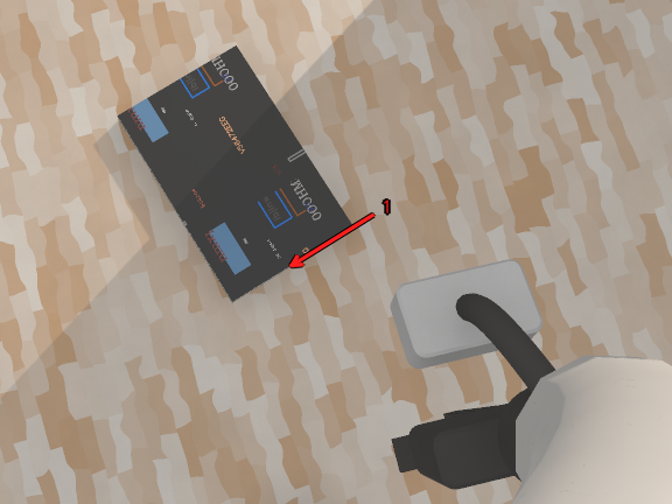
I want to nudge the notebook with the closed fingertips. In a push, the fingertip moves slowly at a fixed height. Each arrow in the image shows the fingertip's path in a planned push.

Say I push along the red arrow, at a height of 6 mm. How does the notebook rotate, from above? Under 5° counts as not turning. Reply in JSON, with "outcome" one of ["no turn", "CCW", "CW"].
{"outcome": "CW"}
